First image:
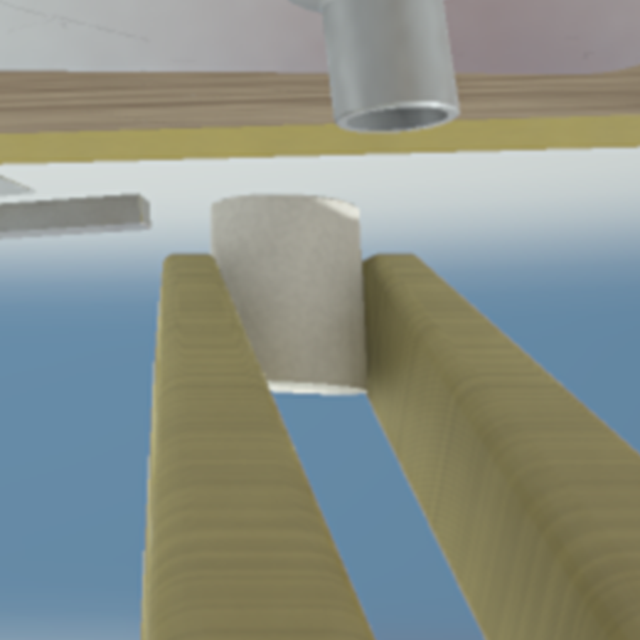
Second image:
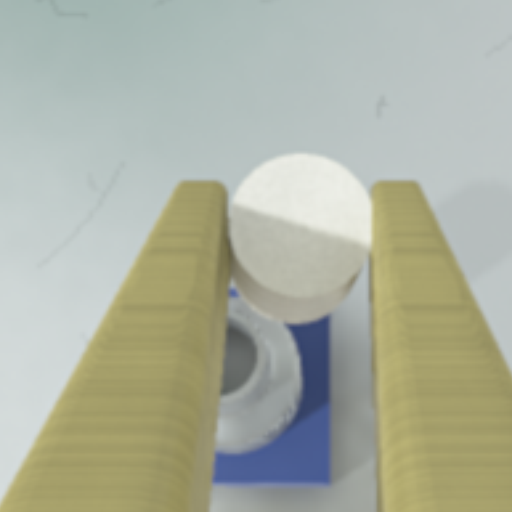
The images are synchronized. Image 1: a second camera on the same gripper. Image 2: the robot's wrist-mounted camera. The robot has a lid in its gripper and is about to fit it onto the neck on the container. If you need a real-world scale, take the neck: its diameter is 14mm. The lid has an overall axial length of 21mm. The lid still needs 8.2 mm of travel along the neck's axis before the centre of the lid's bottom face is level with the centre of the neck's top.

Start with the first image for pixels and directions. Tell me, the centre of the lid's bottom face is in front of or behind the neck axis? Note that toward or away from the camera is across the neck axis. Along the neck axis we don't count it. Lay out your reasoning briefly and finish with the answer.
Leading end at x=283, y=207, neck at x=396, y=119
Gap along the axis ≈ 8.2 mm
Pushed straight on, it lands at x=276, y=142
Its miss has a component of 14.5 px away from the viewer
Scale that way ≈ 1.82 px/mm
Offset = 14.5 / 1.82 = 8.0 mm
So: behind

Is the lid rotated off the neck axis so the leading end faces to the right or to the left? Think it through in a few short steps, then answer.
Leading end at x=283, y=207
20 mm back along its center line: x=288, y=374
If it were straight, that would be at x=300, y=375
The difference has a component of 11.9 px to the left
At about 8.67 px/mm, that's 11.9 / 8.67 = 1.4 mm
Its tail end leans asin(1.4 / 20) = 4° that way, so its leading end points to the right
So: right

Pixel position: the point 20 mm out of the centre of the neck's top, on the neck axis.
x=419, y=292

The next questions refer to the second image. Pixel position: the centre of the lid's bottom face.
x=293, y=258

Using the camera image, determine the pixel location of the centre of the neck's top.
x=216, y=355

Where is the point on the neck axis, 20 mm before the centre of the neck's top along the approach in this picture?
x=204, y=335

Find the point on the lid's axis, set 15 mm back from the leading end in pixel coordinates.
x=299, y=235

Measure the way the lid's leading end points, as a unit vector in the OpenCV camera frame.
[-0.07, 0.27, 0.96]

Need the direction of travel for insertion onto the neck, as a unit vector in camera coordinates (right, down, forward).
[0.00, 0.27, 0.96]

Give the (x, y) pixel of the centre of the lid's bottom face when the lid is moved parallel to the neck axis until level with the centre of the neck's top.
x=294, y=270
